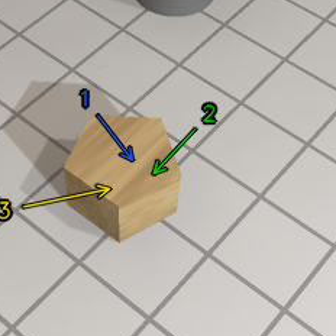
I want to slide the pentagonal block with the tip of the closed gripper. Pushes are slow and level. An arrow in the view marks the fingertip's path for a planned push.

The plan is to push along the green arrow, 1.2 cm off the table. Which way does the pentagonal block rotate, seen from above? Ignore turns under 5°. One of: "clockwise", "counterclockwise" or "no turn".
clockwise
